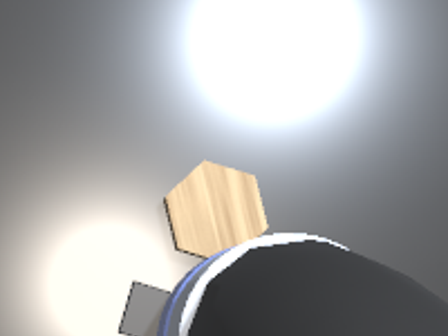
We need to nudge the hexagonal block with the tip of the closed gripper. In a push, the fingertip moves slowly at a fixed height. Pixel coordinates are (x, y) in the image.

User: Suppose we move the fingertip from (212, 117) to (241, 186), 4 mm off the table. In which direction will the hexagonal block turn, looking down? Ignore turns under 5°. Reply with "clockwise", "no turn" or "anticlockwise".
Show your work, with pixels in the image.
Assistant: In the image, it goes mostly down.
The center of mass is at (214, 213).
The push's line passes right of the center of mass.
Pushing down, right of the center of mass, turns it clockwise.
Answer: clockwise
